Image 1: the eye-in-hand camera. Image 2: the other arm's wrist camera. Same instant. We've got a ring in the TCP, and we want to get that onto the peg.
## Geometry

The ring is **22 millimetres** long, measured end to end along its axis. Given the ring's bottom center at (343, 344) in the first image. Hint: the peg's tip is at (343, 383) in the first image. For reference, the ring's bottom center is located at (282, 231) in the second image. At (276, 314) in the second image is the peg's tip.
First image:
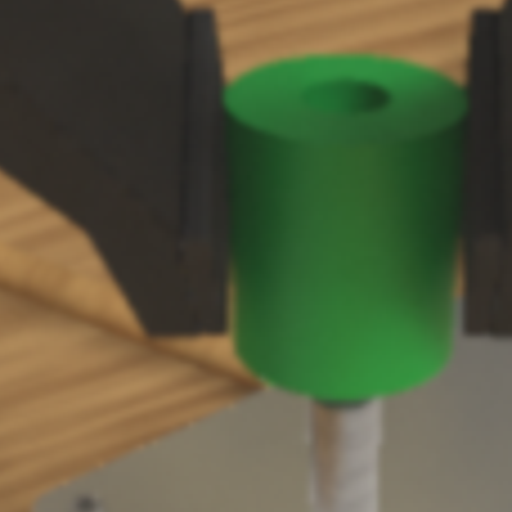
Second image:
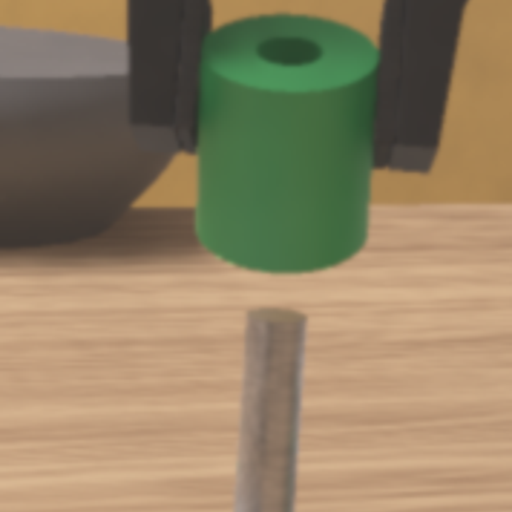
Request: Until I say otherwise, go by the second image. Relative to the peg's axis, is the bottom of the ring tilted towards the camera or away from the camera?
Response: Away
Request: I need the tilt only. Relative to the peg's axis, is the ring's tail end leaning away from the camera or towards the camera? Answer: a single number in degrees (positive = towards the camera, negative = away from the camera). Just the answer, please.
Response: 19
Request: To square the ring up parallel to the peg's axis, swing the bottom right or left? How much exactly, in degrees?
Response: Left, 1°
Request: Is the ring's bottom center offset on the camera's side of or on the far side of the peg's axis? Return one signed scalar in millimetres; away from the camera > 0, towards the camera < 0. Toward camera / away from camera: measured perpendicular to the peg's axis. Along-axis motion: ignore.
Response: 3
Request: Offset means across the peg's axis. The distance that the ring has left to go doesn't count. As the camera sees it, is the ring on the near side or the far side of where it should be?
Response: the far side
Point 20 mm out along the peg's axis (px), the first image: (341, 223)
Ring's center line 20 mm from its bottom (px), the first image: (346, 118)
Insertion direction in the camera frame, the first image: [-0.01, 0.55, 0.84]
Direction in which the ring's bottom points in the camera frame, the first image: [-0.03, 0.79, 0.61]
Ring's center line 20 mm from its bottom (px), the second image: (288, 66)
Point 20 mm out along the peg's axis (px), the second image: (288, 131)
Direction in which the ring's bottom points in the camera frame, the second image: [-0.04, 0.92, 0.38]
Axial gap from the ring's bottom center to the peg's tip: 9 mm
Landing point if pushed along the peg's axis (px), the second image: (277, 309)
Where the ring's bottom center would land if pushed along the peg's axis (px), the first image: (343, 408)
